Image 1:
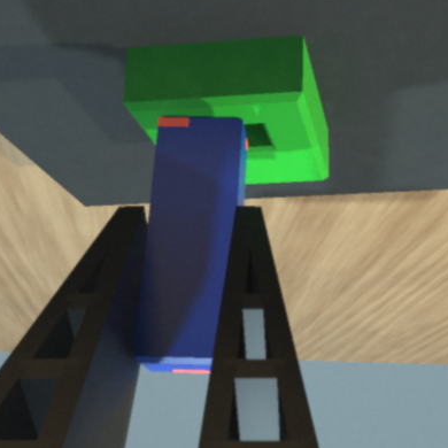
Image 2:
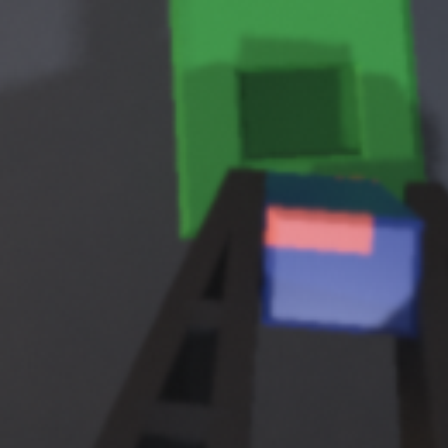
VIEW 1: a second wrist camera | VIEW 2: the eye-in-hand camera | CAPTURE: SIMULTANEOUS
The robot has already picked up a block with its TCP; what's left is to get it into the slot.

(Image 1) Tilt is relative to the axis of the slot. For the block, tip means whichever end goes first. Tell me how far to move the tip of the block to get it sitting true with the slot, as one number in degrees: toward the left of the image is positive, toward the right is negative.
1.6°
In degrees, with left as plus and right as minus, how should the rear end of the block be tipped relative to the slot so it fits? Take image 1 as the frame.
-1.6°
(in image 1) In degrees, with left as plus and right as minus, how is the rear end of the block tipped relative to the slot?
+1.6°
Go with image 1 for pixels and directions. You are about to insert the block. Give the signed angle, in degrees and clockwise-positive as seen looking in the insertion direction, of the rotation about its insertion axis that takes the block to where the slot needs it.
-7.3°
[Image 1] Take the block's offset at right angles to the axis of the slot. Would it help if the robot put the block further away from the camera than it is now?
Yes
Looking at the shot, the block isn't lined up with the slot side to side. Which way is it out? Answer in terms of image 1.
Left
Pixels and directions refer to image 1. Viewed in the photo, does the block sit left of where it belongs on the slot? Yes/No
Yes
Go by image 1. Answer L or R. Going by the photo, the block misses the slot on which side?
L
